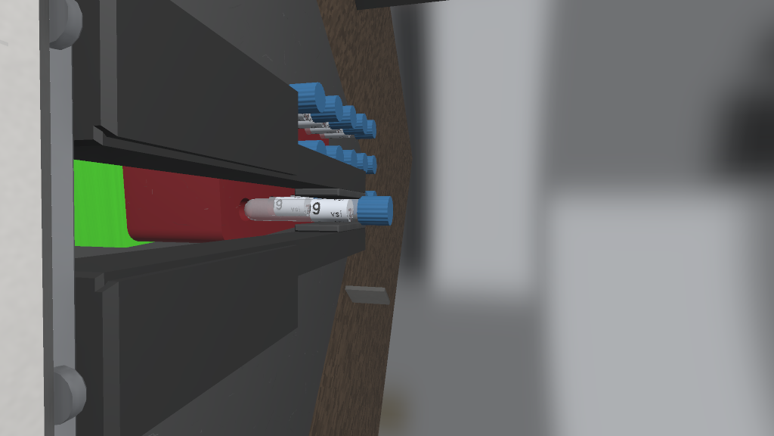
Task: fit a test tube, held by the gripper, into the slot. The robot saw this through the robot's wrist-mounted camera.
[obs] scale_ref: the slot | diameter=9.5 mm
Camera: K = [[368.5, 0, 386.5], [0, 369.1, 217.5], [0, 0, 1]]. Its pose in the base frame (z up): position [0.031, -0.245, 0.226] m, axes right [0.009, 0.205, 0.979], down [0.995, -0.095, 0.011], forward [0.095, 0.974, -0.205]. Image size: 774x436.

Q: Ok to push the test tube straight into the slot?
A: Yes. It's lined up and straight, so guide it straight in.
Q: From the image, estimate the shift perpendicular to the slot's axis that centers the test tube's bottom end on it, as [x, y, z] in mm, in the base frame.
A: [0.0, -0.1, 0.0]
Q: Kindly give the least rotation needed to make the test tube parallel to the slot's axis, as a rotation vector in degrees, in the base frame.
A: [0, 0, 0]
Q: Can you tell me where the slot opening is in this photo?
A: (245,209)
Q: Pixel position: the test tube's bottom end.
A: (246,209)
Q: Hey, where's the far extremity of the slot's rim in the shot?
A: (252,209)
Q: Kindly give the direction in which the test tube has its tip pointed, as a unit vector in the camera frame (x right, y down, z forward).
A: [-0.98, -0.01, 0.20]
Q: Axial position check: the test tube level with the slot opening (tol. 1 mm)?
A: yes
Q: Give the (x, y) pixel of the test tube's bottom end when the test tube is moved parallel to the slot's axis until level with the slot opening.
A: (245,209)
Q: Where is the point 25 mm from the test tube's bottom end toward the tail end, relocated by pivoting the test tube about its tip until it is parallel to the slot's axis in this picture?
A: (303,210)
